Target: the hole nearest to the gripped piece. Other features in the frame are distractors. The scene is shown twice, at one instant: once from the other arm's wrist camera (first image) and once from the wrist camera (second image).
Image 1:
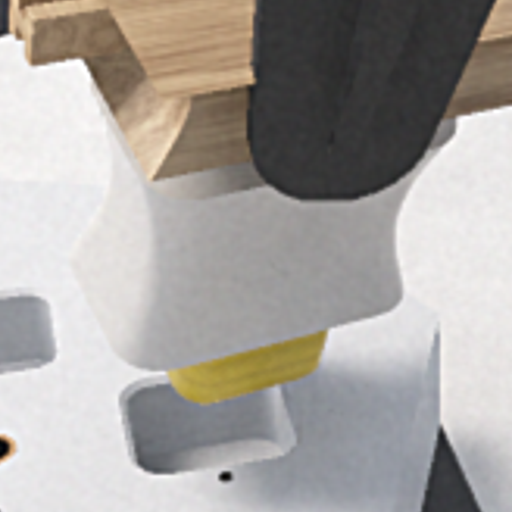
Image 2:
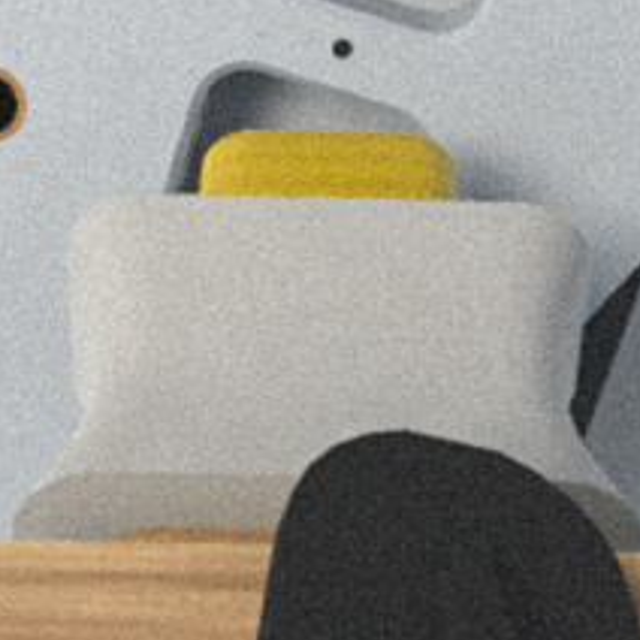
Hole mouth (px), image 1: (209, 415)
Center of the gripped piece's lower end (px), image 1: (225, 335)
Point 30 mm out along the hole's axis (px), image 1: (193, 239)
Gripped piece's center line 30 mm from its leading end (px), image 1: (257, 190)
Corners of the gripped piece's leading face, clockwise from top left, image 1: (127, 297), (261, 265), (324, 372), (186, 410)
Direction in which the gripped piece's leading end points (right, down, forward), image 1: [-0.20, 0.68, 0.70]
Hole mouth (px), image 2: (292, 202)
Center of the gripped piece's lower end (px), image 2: (326, 228)
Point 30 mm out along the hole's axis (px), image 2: (265, 299)
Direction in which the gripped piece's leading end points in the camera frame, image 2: [0.00, -0.53, 0.84]
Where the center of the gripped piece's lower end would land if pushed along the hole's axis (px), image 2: (333, 193)
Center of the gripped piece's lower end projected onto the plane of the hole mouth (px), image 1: (231, 403)
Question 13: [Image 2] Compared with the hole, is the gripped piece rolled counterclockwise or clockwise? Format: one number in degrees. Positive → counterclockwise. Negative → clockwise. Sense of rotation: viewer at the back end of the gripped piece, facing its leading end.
16
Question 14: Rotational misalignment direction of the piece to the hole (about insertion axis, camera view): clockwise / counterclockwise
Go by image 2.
counterclockwise
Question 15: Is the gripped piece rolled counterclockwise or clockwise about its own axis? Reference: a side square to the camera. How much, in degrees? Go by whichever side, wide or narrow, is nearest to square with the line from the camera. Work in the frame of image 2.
Clockwise, 1 degree
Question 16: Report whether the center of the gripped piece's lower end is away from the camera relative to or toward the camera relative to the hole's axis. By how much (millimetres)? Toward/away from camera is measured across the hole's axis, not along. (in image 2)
Toward, 1.9 mm
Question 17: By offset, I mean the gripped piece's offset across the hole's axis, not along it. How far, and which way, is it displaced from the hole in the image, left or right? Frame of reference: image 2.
3.8 mm right
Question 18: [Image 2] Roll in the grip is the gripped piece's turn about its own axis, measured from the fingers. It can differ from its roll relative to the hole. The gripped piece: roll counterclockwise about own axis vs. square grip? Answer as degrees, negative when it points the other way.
16
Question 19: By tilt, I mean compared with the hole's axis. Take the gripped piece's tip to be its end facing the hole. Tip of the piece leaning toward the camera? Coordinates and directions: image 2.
Yes
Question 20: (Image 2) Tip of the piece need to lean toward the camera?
No
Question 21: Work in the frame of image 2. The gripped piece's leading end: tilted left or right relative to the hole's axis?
Left
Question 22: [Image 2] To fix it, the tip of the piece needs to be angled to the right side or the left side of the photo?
It needs to be angled to the right side.
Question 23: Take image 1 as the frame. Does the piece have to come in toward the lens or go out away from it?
in
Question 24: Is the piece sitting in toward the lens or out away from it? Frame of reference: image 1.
out
